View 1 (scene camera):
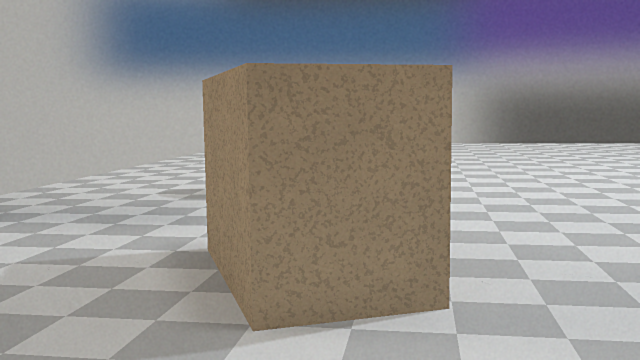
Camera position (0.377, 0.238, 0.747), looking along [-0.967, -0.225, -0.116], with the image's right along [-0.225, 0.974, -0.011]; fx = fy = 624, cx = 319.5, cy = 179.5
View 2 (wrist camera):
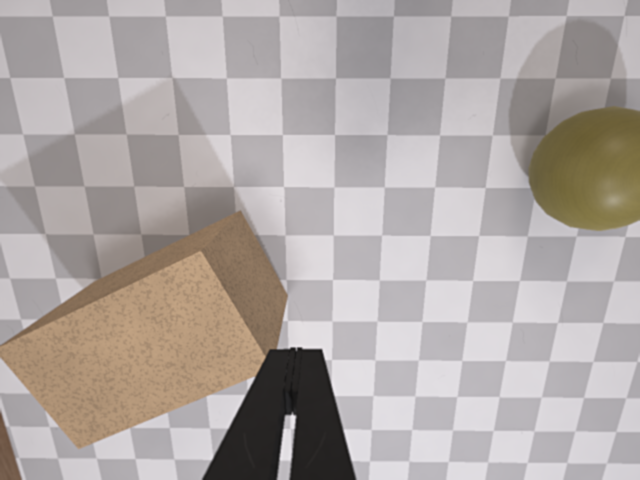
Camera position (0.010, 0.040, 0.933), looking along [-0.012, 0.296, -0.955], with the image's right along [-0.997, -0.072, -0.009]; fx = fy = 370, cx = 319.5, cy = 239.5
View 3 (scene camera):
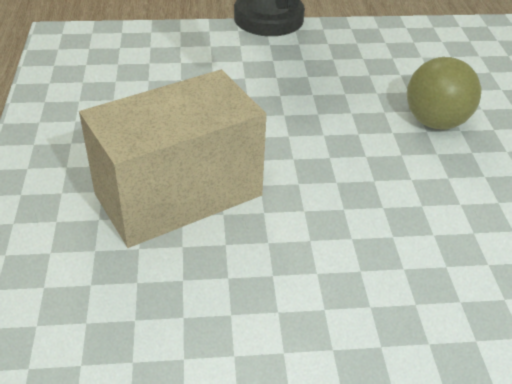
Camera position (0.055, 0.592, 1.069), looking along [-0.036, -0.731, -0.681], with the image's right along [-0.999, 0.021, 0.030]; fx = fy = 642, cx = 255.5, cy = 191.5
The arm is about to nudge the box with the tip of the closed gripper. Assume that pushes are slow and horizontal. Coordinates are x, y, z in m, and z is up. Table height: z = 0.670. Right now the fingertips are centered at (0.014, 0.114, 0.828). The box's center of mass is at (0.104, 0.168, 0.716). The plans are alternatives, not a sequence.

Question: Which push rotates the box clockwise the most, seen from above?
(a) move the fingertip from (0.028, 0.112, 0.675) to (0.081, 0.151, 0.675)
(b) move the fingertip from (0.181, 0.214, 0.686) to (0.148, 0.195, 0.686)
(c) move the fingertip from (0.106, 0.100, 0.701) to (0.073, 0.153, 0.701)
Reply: (c)

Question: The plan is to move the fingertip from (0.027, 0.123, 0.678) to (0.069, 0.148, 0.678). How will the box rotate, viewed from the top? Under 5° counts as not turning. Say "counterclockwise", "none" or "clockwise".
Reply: none

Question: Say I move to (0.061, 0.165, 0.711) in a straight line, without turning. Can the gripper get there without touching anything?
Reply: No

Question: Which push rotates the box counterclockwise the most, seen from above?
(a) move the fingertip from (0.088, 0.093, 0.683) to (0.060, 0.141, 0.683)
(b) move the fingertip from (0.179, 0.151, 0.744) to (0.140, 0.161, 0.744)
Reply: (b)

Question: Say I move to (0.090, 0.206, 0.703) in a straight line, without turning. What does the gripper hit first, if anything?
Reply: The box

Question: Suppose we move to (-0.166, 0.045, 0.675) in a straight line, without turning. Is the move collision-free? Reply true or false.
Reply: false

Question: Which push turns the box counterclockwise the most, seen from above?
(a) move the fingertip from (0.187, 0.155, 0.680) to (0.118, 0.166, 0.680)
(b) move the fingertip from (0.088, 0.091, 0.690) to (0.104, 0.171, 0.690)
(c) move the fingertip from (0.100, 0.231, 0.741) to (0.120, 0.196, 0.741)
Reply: (a)
